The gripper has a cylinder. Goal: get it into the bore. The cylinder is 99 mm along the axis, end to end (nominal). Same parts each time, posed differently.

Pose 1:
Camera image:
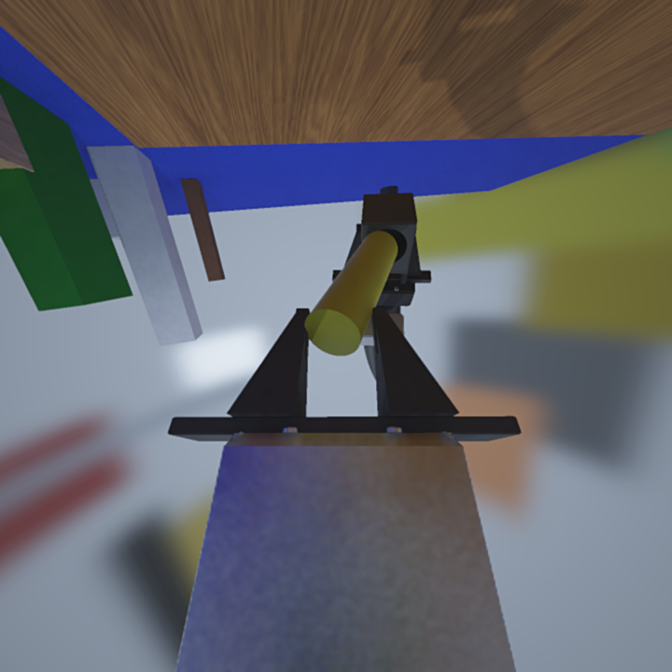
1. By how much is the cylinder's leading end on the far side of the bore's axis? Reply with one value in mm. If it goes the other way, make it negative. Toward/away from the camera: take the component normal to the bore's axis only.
-3.7
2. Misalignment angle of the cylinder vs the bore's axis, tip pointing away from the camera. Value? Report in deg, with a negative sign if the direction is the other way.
15
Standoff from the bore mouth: 7.1 mm

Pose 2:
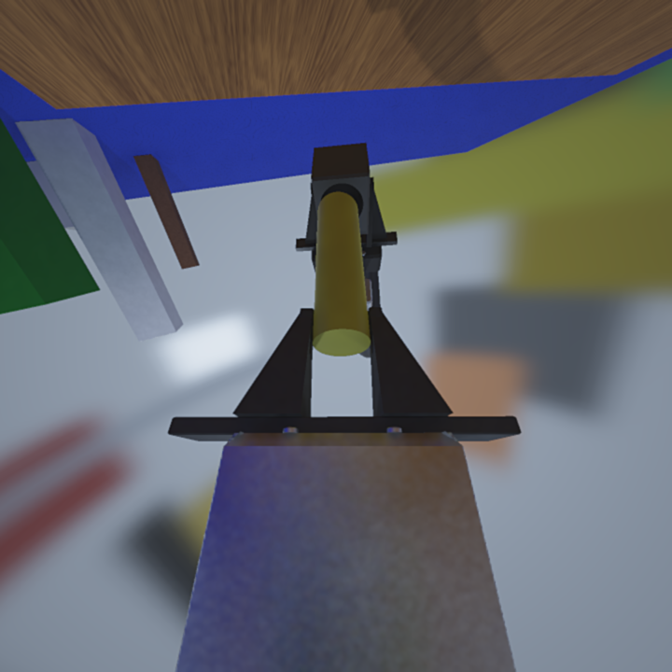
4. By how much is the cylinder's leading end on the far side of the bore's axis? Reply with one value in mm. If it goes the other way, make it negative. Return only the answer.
-4.9
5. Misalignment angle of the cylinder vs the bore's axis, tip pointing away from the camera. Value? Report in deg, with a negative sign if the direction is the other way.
0
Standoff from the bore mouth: 15.0 mm

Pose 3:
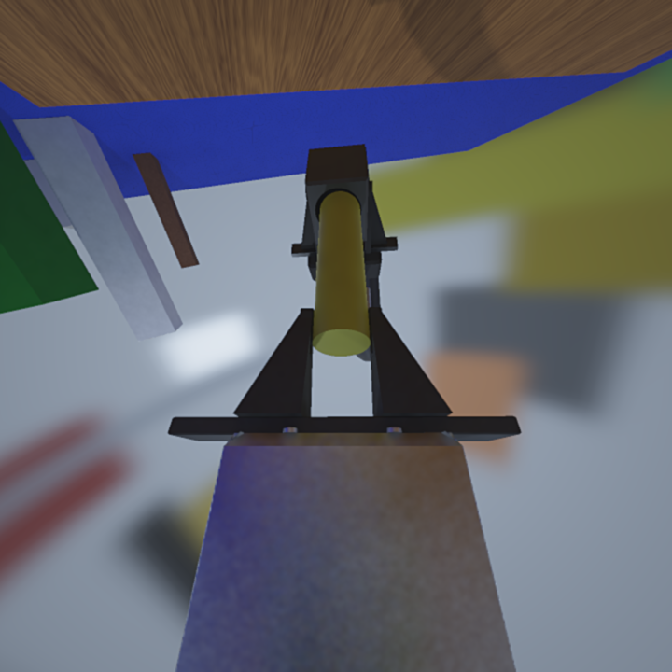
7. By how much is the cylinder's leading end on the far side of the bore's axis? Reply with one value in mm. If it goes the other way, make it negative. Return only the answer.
-0.5
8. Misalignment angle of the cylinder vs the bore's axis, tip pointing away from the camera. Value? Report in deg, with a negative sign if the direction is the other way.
0
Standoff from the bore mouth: 0.7 mm

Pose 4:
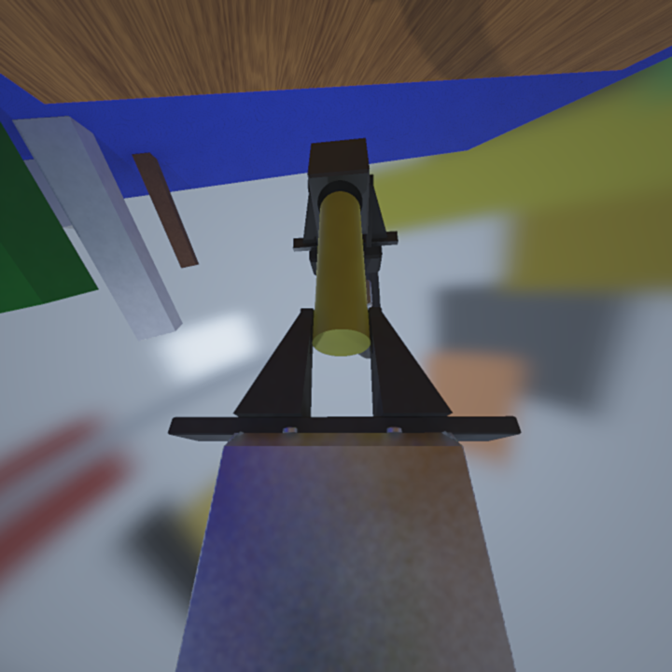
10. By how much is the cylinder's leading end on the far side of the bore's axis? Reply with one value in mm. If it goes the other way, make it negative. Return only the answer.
0.0
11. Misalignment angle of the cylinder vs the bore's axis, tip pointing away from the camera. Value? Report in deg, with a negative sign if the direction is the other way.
0
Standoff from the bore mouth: 8.4 mm

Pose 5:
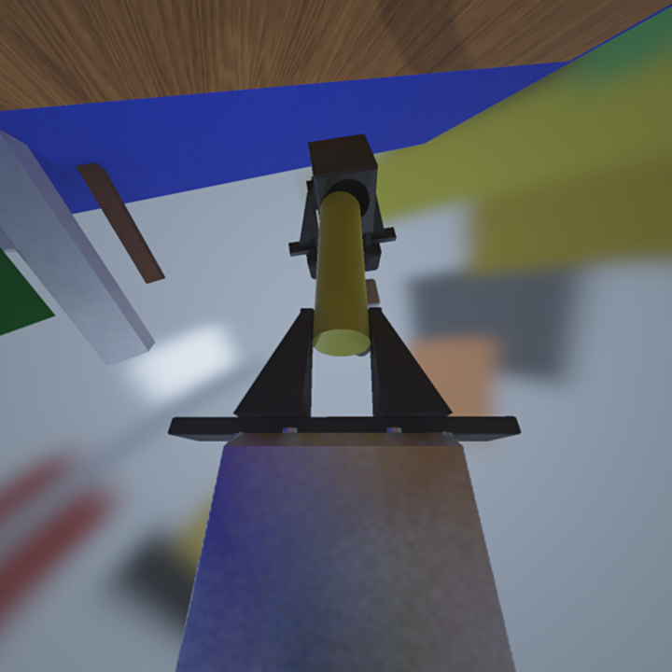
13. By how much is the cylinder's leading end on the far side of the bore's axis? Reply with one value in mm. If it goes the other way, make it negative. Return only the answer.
2.4
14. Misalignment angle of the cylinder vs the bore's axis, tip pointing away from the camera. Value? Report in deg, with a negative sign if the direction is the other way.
2
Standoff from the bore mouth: 2.0 mm

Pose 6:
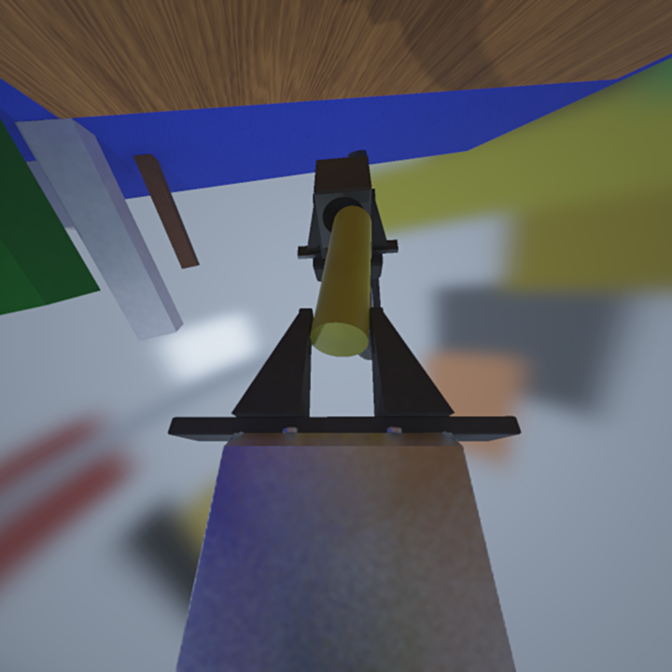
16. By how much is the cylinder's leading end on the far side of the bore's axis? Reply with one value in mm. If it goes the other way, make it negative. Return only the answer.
-1.1
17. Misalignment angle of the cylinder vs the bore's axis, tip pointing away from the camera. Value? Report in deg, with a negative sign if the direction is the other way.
7
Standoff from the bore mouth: 10.5 mm

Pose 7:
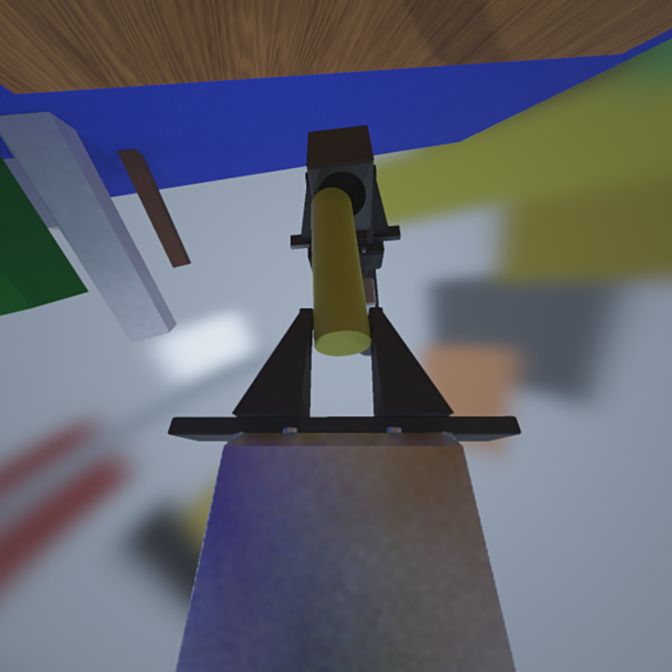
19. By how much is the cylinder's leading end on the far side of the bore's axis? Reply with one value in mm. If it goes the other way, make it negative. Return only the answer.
5.8
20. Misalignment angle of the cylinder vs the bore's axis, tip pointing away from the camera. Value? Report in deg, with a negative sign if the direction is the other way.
-1
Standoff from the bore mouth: 0.9 mm

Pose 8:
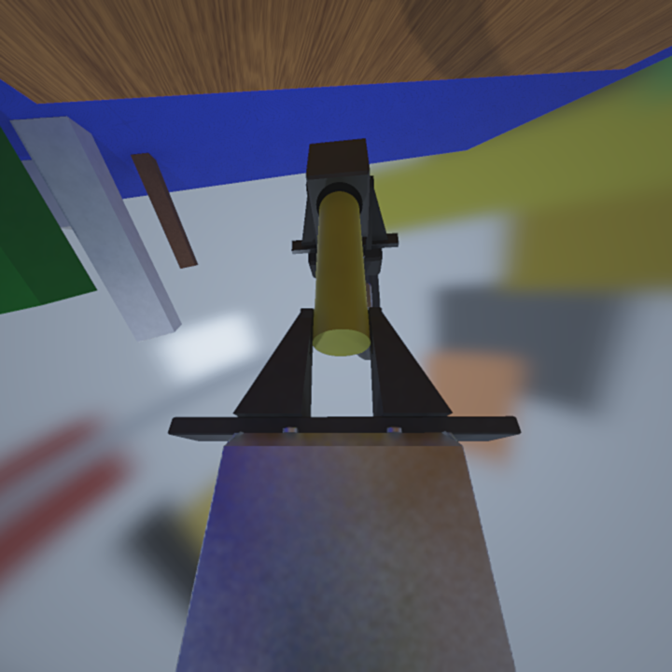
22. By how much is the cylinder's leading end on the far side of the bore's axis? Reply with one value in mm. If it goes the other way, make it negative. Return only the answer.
2.0
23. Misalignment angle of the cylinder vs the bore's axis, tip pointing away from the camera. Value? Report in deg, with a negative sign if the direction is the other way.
0
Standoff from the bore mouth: 2.6 mm
